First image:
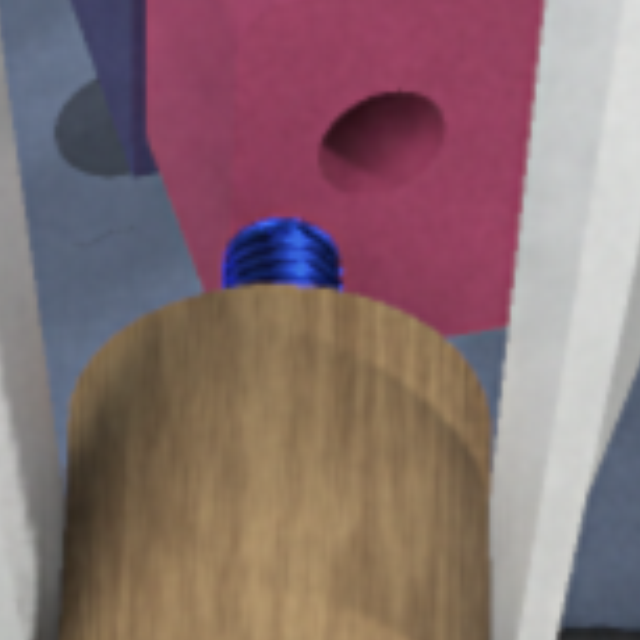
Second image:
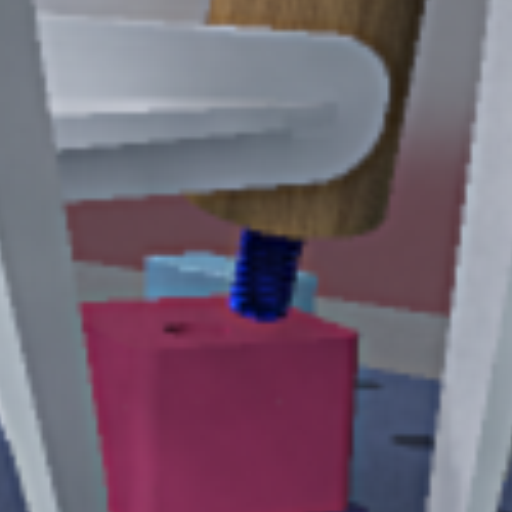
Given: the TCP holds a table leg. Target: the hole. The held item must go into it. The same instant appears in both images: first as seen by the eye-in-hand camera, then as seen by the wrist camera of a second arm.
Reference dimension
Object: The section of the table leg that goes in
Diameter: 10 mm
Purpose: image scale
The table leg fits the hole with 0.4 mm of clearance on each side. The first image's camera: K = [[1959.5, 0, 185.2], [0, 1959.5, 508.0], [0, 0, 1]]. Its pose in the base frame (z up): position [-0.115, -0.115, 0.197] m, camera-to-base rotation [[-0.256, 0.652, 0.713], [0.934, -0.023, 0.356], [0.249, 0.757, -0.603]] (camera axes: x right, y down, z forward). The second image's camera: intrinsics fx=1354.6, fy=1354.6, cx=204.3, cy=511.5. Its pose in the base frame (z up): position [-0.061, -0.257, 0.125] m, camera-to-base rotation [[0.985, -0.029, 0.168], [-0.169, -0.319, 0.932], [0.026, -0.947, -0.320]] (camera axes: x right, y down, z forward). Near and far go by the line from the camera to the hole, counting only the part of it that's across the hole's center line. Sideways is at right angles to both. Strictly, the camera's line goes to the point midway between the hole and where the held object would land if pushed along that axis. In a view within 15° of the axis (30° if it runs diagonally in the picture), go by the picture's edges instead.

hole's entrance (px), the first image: (381, 144)
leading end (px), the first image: (282, 258)
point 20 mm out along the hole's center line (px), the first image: (463, 315)
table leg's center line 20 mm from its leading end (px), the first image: (277, 444)
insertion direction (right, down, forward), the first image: [-0.25, -0.76, 0.60]
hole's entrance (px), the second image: (197, 329)
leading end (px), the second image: (258, 308)
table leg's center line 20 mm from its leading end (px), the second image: (282, 187)
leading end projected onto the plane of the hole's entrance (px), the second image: (257, 338)
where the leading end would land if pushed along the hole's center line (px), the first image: (266, 219)

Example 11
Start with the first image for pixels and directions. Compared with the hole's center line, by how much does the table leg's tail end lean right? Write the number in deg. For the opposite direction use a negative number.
-16

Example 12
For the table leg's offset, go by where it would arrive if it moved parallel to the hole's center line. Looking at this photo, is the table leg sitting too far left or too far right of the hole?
It's sitting too far left.

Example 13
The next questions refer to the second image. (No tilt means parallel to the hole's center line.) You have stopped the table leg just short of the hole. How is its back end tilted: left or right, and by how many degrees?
Right, 8°

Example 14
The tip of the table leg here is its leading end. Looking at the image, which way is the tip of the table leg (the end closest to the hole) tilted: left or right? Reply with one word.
left
